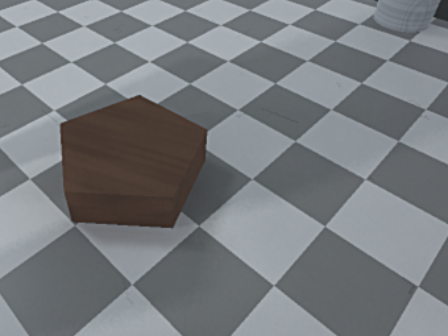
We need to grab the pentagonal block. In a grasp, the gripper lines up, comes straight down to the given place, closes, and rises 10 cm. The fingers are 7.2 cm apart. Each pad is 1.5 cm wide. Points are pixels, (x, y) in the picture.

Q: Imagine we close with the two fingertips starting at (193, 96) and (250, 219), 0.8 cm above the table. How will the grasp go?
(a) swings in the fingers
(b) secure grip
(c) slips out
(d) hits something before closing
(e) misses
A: c
